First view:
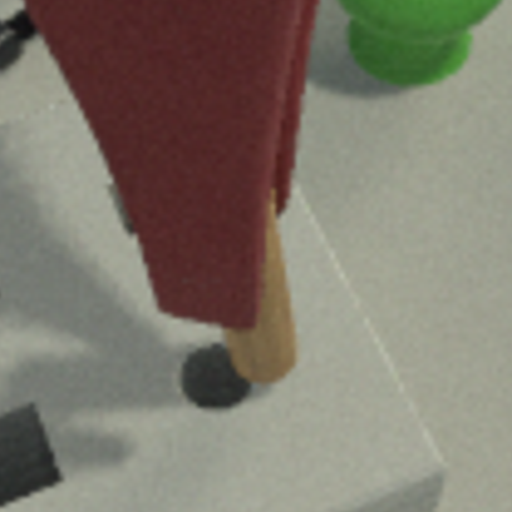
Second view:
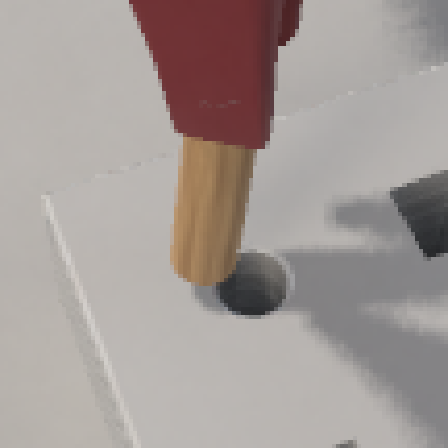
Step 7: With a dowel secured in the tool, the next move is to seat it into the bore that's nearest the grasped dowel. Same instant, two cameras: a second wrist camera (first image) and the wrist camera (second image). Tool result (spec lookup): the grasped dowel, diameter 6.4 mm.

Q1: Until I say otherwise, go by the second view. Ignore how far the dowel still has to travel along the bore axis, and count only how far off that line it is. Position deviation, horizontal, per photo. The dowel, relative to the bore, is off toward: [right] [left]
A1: Left
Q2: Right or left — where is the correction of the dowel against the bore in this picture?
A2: Right
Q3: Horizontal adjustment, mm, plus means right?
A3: 4.8 mm
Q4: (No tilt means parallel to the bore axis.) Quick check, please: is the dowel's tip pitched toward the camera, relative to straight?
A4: Yes
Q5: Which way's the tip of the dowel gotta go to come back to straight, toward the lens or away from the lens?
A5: Away
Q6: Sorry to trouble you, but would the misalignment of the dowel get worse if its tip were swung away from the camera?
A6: No
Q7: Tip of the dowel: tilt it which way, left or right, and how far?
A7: 4° to the right
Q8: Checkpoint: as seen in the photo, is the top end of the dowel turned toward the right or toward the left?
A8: right
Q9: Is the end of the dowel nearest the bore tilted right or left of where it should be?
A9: left
